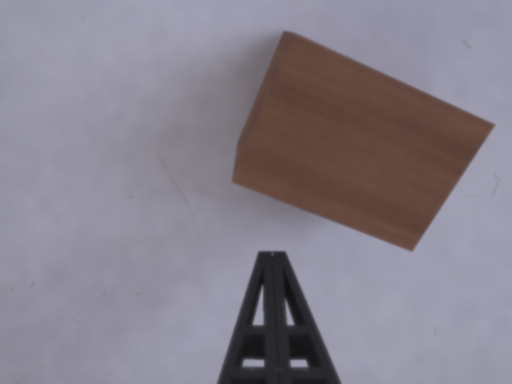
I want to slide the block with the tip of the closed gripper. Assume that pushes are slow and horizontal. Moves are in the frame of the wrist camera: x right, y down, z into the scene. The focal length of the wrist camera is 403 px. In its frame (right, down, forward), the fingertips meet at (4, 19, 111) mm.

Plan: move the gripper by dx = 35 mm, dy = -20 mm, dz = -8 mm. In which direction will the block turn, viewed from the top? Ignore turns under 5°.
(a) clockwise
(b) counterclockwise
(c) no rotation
b

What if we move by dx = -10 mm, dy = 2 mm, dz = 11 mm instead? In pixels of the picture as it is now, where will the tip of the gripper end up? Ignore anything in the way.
(236, 261)

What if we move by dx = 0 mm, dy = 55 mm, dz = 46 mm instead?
(267, 382)

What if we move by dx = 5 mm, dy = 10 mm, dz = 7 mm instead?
(288, 291)

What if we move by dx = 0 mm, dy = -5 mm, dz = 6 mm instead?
(270, 239)
